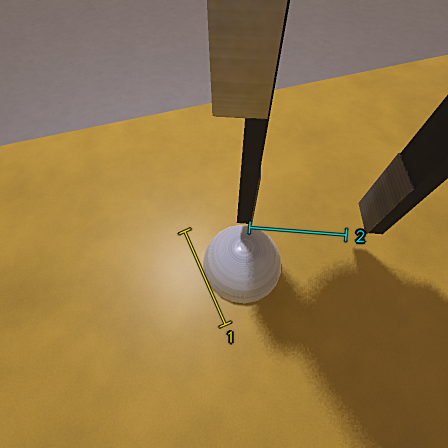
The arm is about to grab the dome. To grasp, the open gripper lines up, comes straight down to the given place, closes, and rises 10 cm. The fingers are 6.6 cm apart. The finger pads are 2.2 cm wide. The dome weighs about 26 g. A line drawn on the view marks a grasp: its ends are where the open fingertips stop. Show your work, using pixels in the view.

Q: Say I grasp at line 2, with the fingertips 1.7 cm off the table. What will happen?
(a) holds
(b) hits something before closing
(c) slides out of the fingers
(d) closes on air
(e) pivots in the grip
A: Open fingertips: [249, 227] and [346, 235]
Way in: a finger hits the dome at [247, 234].
Answer: b
